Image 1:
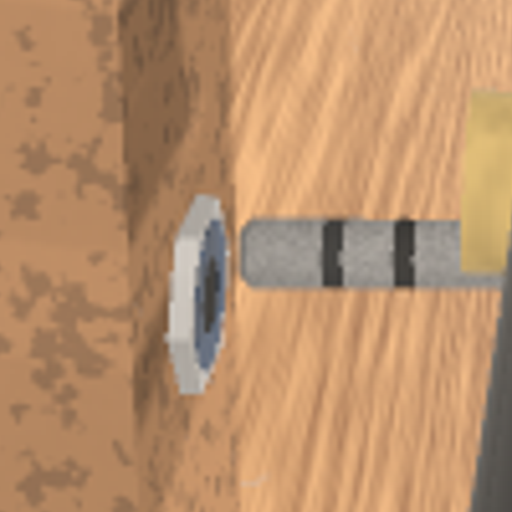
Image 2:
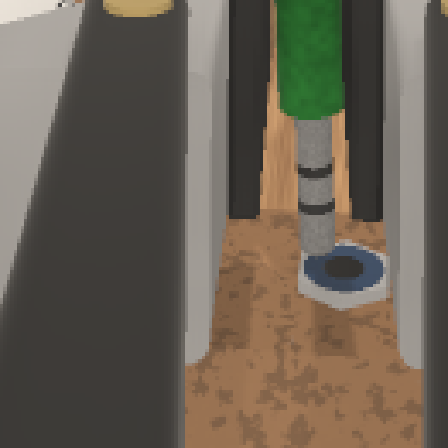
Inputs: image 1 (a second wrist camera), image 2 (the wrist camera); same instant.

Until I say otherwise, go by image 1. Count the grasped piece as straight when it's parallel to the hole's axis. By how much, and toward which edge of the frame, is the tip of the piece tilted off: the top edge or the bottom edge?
2° toward the bottom edge

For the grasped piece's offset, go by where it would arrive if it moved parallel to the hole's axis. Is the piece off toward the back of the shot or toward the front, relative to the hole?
Toward the front

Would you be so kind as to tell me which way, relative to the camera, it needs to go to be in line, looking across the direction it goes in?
Away from the camera

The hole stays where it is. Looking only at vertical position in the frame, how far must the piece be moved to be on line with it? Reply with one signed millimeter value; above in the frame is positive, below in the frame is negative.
-2.1 mm

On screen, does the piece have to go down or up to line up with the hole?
Down
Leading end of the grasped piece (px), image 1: (242, 252)
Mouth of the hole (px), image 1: (210, 294)
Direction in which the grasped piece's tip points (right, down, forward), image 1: [-1.00, -0.01, -0.01]
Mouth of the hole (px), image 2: (343, 268)
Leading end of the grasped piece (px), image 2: (317, 250)
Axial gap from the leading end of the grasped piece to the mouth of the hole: 1.7 mm
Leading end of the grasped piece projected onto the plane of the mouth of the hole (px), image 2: (317, 267)
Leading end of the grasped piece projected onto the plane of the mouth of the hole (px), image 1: (208, 251)

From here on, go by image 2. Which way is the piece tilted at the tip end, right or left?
Right

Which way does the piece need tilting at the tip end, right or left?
Left
